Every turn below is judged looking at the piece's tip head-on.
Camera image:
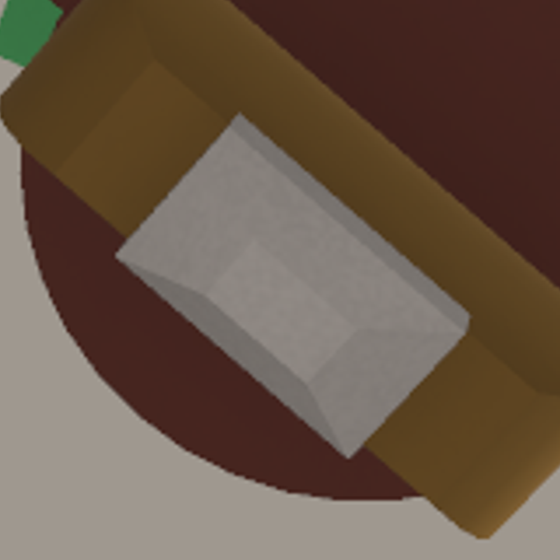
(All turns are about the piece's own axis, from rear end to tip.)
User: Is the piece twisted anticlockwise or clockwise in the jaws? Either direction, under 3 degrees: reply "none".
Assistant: clockwise

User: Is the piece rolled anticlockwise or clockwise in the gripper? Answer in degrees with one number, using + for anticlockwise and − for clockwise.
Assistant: -18
